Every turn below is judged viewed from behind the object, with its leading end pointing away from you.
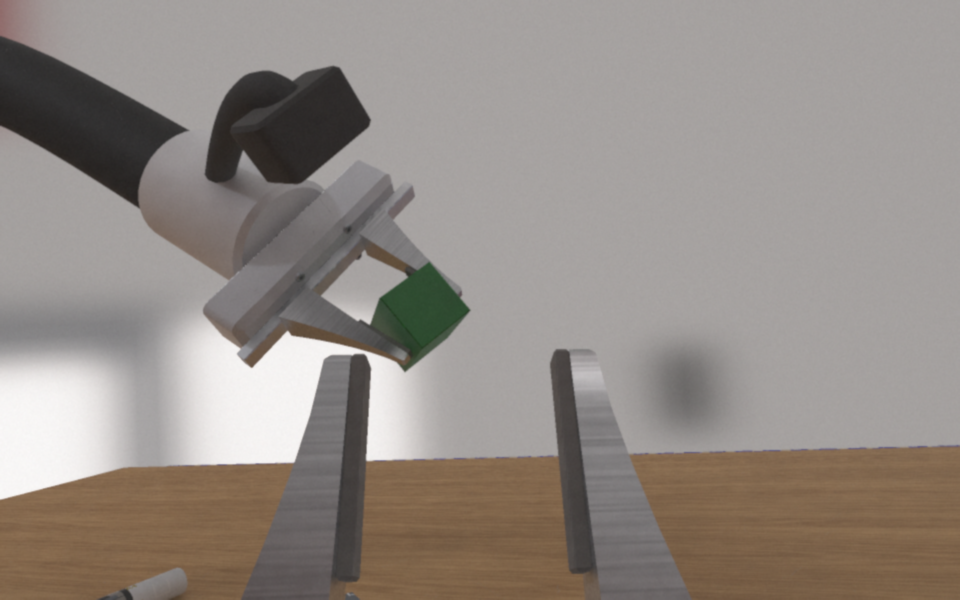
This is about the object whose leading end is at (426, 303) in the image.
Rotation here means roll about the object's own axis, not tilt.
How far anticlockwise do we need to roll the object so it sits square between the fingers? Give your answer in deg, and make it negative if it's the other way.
-12

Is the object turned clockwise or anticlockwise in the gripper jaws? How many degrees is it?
12° anticlockwise
